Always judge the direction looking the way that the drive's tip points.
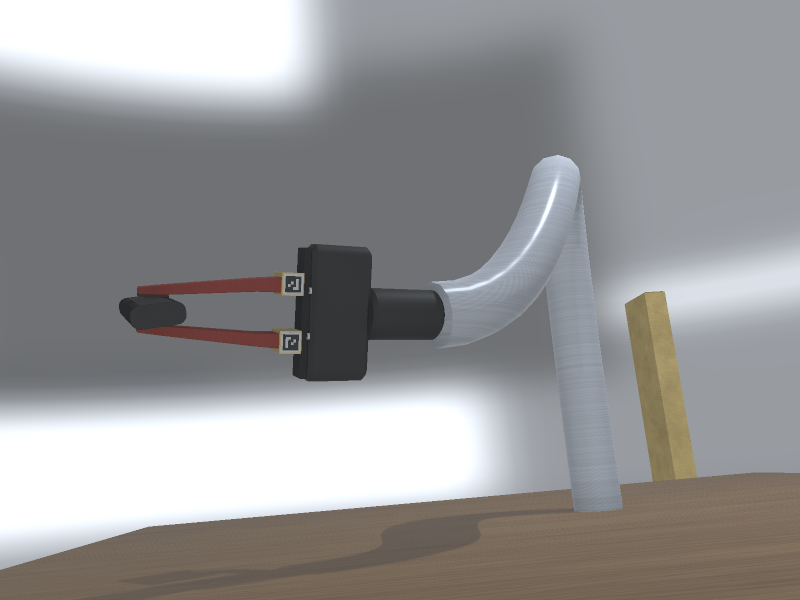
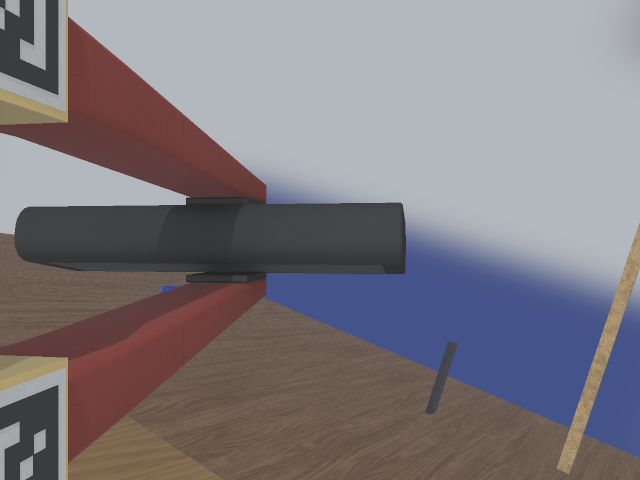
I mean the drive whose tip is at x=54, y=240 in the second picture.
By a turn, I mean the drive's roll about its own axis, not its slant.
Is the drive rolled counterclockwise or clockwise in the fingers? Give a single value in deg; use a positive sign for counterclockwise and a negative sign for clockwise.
-9.3
